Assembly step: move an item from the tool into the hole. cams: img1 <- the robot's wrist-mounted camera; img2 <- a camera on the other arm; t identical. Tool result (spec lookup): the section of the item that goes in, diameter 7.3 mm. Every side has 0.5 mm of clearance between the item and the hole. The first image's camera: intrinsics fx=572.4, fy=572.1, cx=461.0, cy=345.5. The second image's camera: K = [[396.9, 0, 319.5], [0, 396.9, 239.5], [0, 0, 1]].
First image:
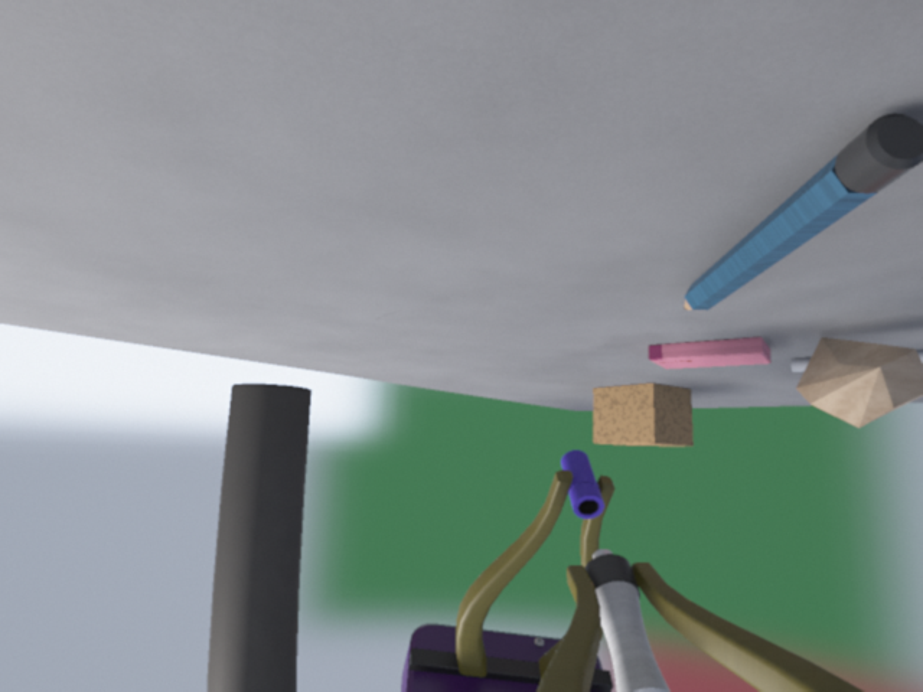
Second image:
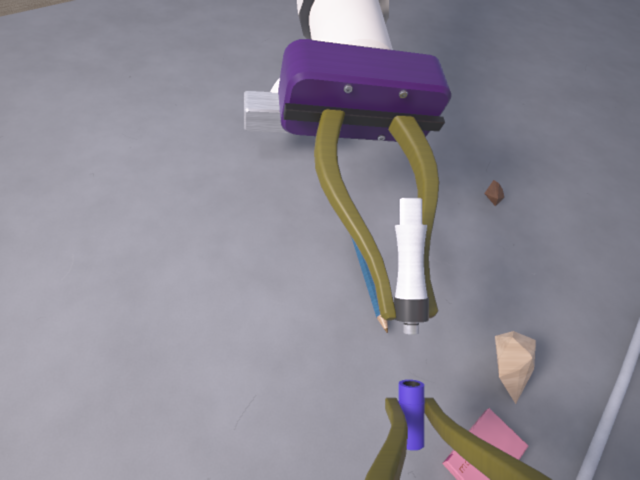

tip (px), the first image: (602, 556)
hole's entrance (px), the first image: (588, 507)
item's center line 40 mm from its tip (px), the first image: (635, 667)
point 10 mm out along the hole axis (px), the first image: (594, 526)
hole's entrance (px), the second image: (411, 383)
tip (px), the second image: (411, 332)
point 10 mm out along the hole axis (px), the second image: (411, 362)
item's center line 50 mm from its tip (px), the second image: (410, 226)
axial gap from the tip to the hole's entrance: 23.7 mm
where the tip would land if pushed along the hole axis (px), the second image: (411, 383)
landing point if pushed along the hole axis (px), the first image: (588, 507)
